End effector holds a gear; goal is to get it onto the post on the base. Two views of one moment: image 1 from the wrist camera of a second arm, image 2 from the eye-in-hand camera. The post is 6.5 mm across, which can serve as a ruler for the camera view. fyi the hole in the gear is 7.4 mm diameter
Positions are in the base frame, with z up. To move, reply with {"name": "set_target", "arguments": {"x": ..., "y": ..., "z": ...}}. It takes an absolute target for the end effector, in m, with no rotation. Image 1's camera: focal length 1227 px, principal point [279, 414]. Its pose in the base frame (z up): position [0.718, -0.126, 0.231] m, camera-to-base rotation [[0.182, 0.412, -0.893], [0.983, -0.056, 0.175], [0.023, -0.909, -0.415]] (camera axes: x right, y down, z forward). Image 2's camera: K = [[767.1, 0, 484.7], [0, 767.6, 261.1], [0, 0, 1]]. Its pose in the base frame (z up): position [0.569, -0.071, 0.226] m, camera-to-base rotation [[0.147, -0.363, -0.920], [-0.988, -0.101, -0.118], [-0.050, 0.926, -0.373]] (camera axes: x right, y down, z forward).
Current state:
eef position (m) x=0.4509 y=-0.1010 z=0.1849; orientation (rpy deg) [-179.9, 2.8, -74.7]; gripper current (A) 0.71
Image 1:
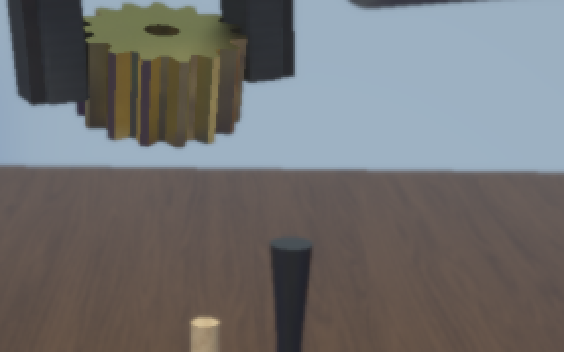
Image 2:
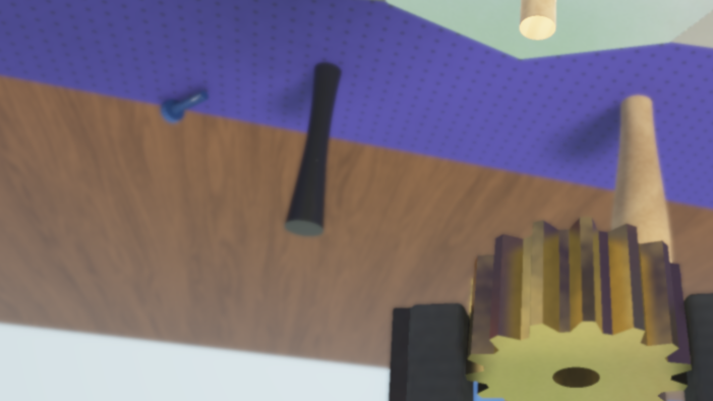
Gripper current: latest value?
0.71 A
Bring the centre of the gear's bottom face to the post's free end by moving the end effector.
{"name": "set_target", "arguments": {"x": 0.4578, "y": -0.0920, "z": 0.1392}}
